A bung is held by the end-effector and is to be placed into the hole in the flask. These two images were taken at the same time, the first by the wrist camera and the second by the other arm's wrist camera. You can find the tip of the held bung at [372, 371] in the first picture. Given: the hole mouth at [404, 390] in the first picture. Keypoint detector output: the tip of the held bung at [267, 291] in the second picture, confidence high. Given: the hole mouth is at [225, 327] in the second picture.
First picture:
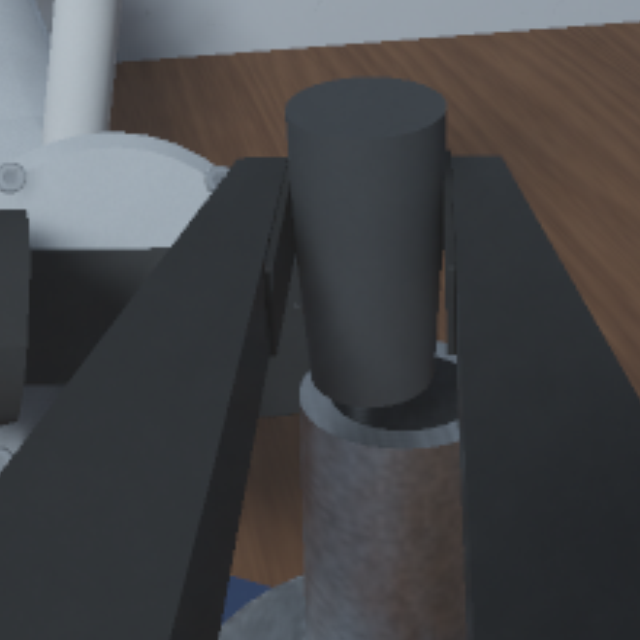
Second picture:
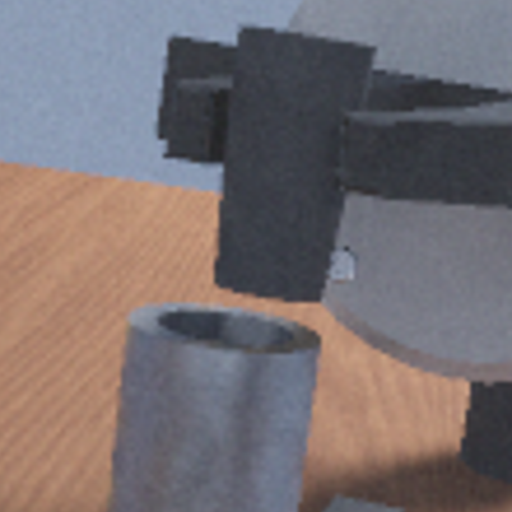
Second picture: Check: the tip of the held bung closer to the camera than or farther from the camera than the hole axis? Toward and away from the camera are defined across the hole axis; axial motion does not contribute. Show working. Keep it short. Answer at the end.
The second picture: bottom at [267, 291], hole at [225, 327]
The first picture: bottom at [372, 371], hole at [404, 390]
Let g be the gap along the axis, d the offset away from the second picture's camera, and s the offset to the right in the second picture
s ≈ 3.3 mm
In the second picture it looks 3.7 mm out along the axis: 0.97 g + 0.23 d = 3.7
In the first picture it looks 1.5 mm out along the axis: 0.87 g - 0.47 d - 0.15 s = 1.5
Solving: g = 3.4 mm, d = 2.0 mm
Answer: farther
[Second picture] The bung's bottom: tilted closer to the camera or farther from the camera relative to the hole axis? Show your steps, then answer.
If it were straight, the bung would be seen about 78° from end-on
It's seen about 82° from end-on
Its rear end leans 82 - 78 = 4° farther from the camera, so its bottom points closer to the camera
Answer: closer
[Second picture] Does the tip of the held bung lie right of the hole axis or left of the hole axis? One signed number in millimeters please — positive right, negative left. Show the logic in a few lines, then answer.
Bottom at [267, 291], hole at [225, 327]
Gap along the axis ≈ 3.3 mm
Pushed straight in, it lands at [262, 327]
Its miss has a component of 37.2 px right
Scale that way ≈ 11.16 px/mm
Offset = 37.2 / 11.16 = 3.3 mm
Answer: 3.3
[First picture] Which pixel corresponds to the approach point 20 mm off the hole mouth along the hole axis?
[403, 161]
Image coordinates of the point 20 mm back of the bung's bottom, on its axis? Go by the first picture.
[366, 140]
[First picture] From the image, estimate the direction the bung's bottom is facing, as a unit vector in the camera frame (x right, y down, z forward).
[0.01, 0.96, 0.29]
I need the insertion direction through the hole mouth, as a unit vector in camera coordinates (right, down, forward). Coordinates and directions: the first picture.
[0.01, 0.97, 0.23]
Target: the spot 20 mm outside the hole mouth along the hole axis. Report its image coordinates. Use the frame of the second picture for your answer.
[253, 102]
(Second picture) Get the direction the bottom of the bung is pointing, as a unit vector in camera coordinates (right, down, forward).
[-0.16, 0.97, 0.18]
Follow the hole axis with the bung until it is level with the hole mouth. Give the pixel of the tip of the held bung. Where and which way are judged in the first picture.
[373, 408]
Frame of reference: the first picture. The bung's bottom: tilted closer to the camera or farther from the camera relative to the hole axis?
farther
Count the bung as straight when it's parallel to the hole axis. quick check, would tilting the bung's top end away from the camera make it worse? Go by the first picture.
no
